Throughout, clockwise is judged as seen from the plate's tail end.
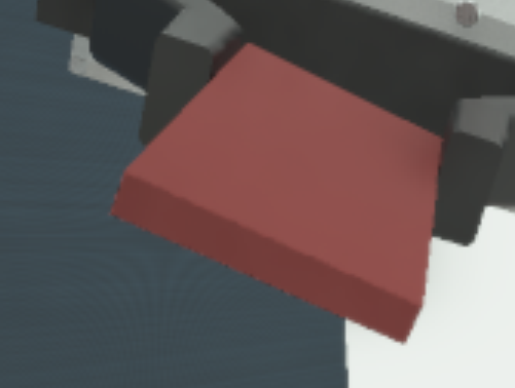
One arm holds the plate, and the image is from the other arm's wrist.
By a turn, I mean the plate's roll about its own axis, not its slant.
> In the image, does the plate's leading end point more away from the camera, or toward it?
Toward
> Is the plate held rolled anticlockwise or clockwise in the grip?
Anticlockwise
